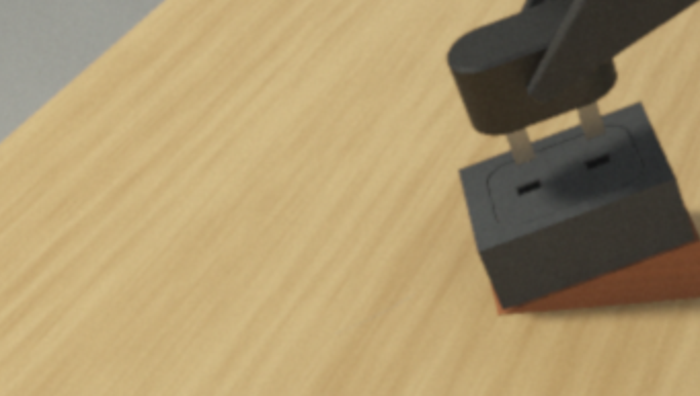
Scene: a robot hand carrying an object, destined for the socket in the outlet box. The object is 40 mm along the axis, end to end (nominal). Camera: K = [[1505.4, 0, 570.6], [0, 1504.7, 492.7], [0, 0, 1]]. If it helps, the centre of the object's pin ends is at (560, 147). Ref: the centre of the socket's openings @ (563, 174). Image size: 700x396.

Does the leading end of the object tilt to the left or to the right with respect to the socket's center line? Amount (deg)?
left, 0.8°

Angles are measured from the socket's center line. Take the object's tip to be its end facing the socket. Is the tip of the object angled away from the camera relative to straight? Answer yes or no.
yes

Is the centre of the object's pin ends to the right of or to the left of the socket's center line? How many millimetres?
right, 2.0 mm

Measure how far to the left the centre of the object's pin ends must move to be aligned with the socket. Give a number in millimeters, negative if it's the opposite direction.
2.0
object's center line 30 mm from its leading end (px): (531, 60)
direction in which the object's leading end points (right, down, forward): [0.28, 0.66, 0.70]
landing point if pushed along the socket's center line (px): (569, 171)
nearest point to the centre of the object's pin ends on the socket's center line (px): (554, 149)
